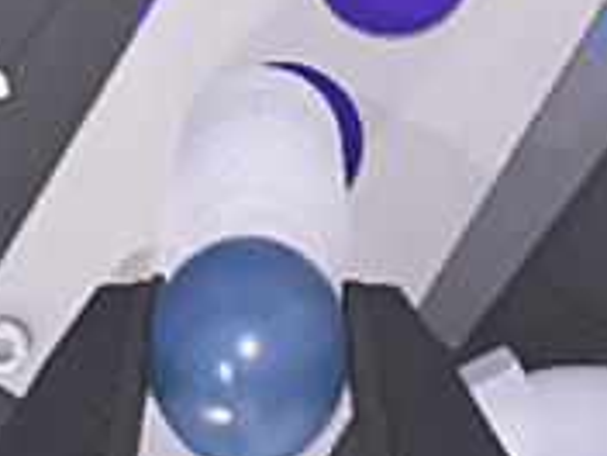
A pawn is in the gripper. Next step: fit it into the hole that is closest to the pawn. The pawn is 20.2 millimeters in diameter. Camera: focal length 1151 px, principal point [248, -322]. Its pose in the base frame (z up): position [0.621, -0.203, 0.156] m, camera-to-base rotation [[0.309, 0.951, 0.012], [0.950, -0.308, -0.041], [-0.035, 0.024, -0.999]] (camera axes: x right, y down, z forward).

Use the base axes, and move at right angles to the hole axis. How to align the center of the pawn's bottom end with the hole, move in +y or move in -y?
+y

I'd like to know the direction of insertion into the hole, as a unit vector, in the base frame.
[0.00, 0.00, -1.00]

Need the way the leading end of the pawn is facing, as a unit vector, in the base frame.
[0.00, 0.00, -1.00]

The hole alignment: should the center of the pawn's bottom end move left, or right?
Right

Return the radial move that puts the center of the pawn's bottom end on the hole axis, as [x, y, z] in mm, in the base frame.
[0.7, 2.8, 0.0]
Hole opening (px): [282, 142]
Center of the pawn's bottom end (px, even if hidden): [260, 144]
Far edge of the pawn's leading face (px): [257, 220]
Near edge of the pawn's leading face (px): [262, 68]
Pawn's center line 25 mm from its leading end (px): [254, 248]
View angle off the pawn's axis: 23°
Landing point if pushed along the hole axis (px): [260, 144]
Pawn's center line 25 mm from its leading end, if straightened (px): [254, 248]
